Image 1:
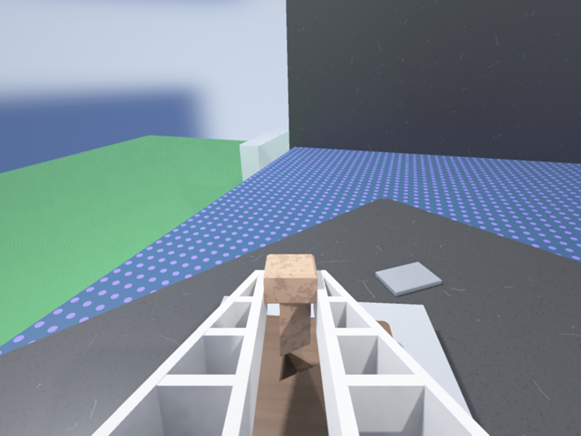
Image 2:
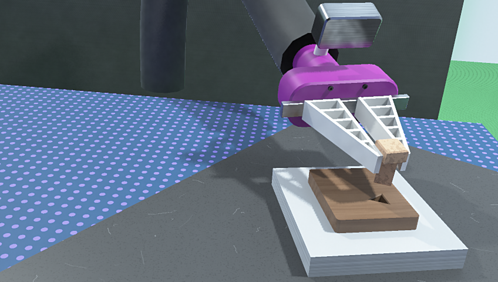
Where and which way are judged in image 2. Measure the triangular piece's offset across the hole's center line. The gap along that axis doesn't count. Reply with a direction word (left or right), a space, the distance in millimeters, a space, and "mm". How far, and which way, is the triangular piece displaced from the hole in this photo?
left 0.7 mm
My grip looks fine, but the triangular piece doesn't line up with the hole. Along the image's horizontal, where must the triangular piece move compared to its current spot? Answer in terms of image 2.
To the right of it.
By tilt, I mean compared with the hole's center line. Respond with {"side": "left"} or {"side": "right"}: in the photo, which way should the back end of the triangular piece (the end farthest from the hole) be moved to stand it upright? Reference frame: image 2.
{"side": "left"}
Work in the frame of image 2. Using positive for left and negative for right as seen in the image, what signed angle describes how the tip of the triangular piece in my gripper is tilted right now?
3.9°
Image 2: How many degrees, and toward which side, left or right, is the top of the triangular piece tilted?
3.9 degrees, right
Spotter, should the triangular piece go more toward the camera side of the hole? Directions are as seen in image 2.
Yes
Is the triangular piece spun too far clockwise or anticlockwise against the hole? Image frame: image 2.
anticlockwise
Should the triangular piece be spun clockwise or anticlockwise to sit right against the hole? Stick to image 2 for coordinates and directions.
clockwise
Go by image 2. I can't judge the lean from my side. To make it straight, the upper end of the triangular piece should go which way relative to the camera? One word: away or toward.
away
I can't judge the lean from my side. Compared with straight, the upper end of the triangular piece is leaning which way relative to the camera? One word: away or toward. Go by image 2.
toward
